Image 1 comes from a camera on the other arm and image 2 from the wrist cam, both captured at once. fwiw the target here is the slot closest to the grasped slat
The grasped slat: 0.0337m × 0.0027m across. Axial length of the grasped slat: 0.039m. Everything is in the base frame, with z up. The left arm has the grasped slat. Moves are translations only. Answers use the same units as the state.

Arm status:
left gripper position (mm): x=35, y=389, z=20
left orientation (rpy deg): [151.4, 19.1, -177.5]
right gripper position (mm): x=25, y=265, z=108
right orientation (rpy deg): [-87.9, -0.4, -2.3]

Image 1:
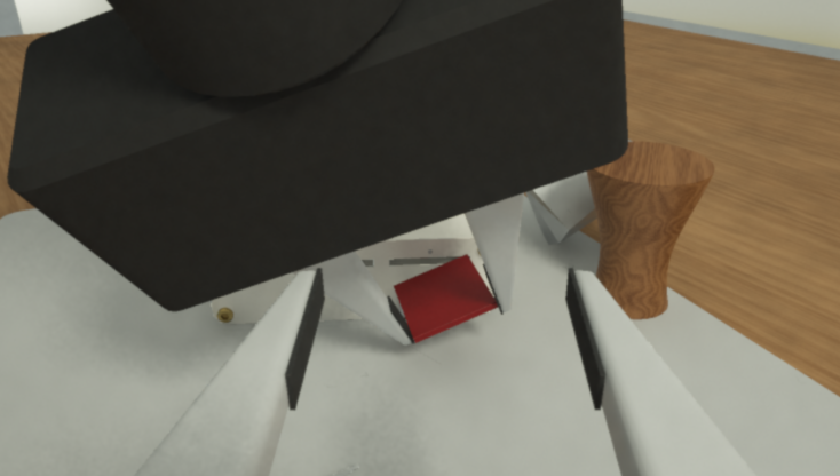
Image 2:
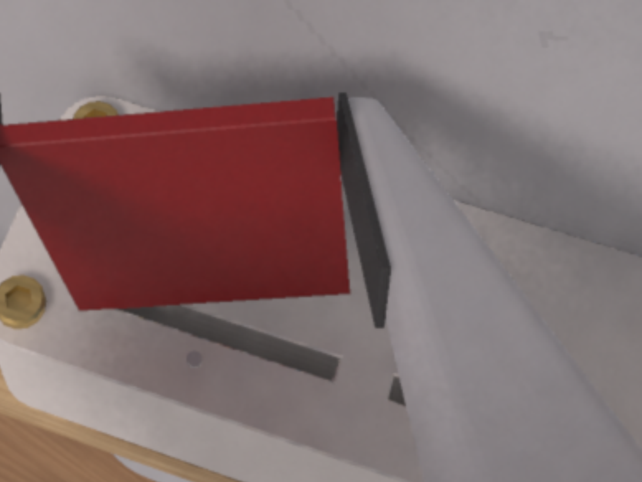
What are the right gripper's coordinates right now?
x=25, y=265, z=108
